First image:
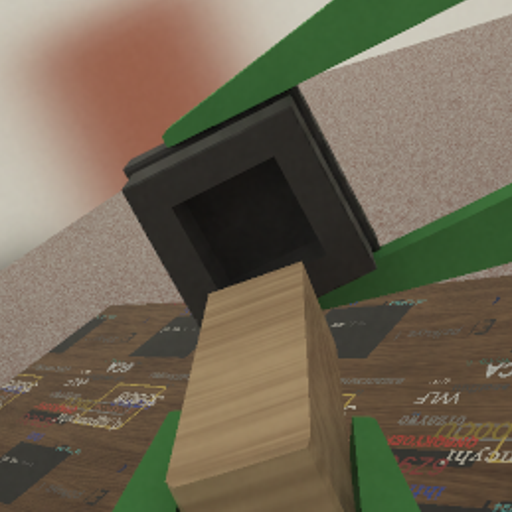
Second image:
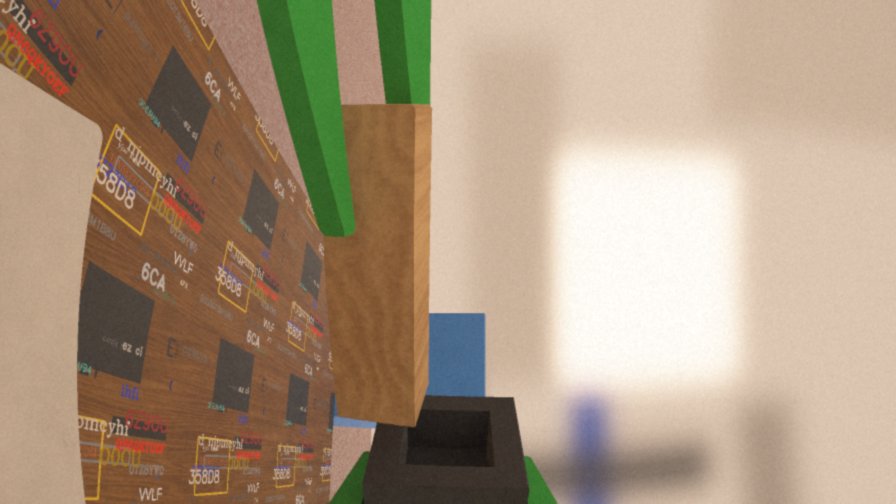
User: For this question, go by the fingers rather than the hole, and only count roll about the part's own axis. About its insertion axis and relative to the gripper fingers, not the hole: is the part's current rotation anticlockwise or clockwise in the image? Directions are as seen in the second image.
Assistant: anticlockwise

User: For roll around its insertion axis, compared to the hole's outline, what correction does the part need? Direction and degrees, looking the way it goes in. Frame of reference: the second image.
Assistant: Counterclockwise 6°

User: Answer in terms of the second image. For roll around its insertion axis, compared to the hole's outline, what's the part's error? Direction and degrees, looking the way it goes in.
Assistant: Clockwise 6°

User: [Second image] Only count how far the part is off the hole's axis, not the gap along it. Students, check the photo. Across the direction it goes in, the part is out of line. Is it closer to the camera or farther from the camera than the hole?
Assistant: Farther

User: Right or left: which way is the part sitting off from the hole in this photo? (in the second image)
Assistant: left

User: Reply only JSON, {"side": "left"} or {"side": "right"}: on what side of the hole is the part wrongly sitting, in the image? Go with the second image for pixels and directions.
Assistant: {"side": "left"}
